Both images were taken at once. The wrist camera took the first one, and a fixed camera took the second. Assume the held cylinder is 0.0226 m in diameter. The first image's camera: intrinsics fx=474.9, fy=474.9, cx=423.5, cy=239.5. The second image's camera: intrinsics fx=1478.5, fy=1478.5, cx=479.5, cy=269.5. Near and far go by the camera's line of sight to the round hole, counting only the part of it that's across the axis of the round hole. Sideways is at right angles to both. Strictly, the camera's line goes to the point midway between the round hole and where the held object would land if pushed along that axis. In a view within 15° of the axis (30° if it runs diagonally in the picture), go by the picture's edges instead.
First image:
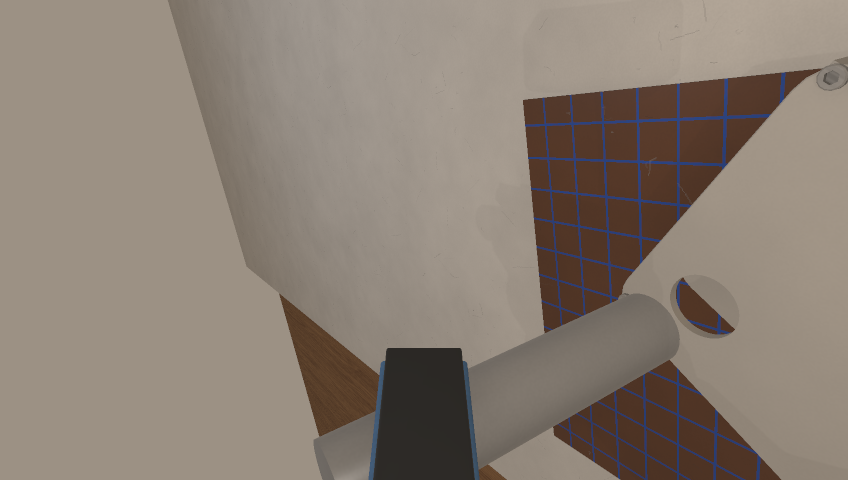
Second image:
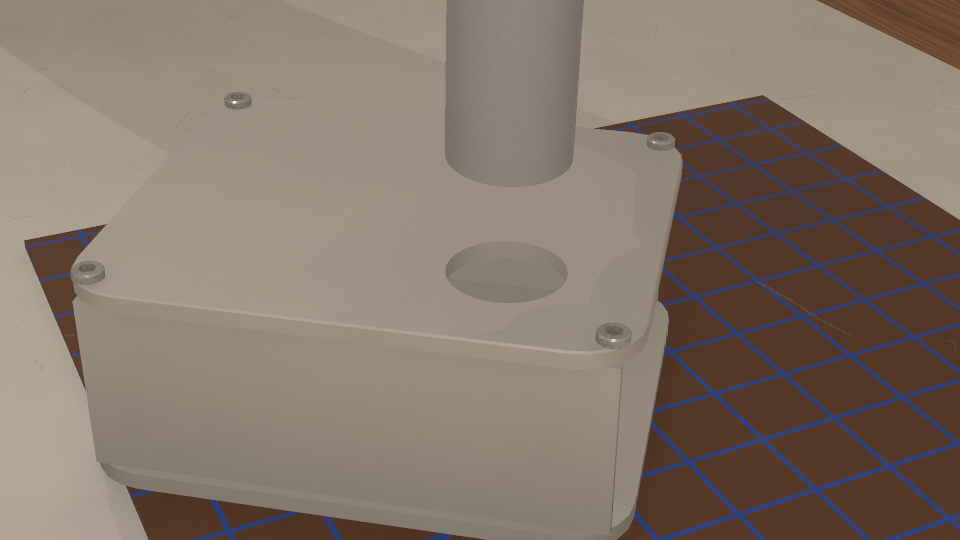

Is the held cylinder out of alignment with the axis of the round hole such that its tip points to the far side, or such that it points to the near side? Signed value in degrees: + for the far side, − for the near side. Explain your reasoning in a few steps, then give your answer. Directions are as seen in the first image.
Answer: Tip at (646, 327)
50 mm back along its center line: (524, 390)
If it were straight, that would be at (532, 398)
The difference has a component of 3.3 px to the far side
At about 1.97 px/mm, that's 3.3 / 1.97 = 1.7 mm
Its rear end leans asin(1.7 / 50) = 2° that way, so its tip points to the near side
So: -2
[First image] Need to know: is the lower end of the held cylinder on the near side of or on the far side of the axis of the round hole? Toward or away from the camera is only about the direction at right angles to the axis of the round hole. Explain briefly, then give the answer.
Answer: The first image: tip at (646, 327), round hole at (702, 306)
The second image: tip at (509, 154), round hole at (506, 271)
Let g be the gap along the axis, d the offset away from the first image's camera, and s the offset downward in the first image
s ≈ -3.8 mm
In the first image it looks 16.8 mm out along the axis: 0.61 g + 0.79 d + 0.01 s = 16.8
In the second image it looks 20.5 mm out along the axis: 0.86 g - 0.15 d + 0.48 s = 20.5
Solving: g = 26.2 mm, d = 1.1 mm
So: far side
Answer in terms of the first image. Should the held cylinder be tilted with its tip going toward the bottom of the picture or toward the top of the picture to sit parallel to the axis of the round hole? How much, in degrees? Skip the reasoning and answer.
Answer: 3° up
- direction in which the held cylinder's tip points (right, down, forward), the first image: [0.86, -0.26, 0.43]
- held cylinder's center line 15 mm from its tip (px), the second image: (512, 77)
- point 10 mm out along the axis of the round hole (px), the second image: (507, 223)
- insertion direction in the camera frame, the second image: [-0.01, 0.86, 0.50]
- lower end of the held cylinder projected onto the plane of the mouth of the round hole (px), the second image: (506, 282)
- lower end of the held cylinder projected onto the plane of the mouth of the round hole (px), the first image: (692, 298)
